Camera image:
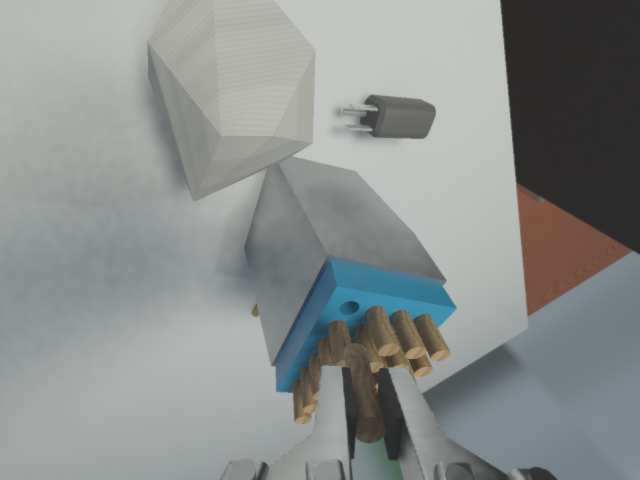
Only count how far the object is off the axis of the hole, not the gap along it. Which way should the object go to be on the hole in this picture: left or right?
right
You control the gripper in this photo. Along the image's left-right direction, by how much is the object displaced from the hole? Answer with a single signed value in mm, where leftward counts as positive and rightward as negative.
+2.1 mm
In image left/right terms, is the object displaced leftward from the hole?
Yes
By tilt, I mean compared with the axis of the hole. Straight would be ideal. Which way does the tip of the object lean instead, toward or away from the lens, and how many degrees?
Away from the lens, 24°
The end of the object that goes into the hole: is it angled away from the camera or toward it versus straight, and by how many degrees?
Away from the camera, 24°
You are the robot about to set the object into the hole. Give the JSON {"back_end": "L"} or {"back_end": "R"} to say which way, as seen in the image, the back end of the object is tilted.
{"back_end": "L"}
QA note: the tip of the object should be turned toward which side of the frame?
Left
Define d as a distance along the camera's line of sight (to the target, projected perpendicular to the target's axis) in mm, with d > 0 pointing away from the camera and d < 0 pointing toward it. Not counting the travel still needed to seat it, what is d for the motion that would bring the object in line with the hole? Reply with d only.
-2.2
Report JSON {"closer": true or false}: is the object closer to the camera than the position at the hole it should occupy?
{"closer": false}
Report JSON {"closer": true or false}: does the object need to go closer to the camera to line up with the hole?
{"closer": true}
